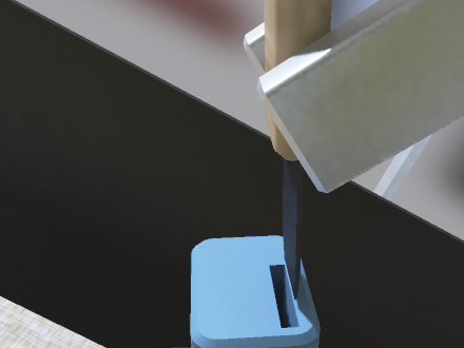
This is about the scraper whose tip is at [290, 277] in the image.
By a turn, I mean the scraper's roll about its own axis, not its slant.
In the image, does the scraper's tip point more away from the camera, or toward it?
Away
